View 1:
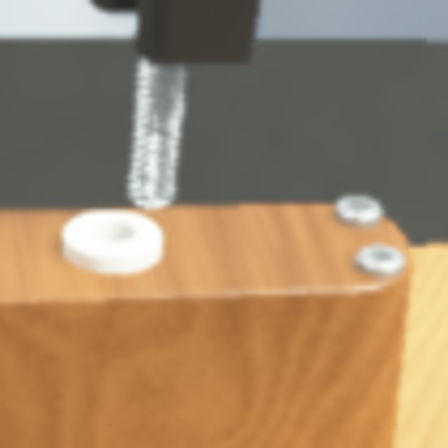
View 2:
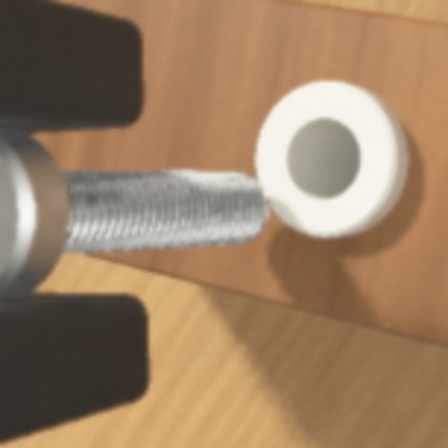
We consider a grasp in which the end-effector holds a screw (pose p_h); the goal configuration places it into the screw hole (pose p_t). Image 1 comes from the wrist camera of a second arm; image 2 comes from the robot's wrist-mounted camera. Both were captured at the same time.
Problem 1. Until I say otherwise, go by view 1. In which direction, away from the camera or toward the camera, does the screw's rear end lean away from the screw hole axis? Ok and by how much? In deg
3° away
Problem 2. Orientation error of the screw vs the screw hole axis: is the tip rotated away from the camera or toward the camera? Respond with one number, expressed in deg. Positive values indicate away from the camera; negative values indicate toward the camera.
-3
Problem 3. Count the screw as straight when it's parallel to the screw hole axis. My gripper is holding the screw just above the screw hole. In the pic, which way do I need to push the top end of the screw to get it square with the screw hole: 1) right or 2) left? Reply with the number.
2
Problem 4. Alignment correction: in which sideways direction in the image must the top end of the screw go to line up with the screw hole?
Left
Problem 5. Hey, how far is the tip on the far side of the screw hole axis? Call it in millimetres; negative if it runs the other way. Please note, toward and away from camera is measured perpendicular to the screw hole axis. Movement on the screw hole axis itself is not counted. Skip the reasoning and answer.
6.0
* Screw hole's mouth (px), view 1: (112, 232)
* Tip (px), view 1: (150, 198)
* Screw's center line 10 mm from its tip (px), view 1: (157, 126)
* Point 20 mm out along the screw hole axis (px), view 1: (114, 85)
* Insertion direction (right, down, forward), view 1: [-0.04, 0.79, 0.62]
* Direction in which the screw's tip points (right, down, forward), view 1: [-0.10, 0.81, 0.58]
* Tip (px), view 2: (239, 208)
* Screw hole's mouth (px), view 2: (323, 158)
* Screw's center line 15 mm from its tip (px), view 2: (133, 210)
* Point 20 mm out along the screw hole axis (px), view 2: (205, 146)
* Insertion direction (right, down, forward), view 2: [0.54, -0.01, 0.84]
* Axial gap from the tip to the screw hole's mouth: 2.1 mm
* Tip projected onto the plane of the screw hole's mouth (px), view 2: (250, 208)
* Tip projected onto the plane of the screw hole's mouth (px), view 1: (150, 213)
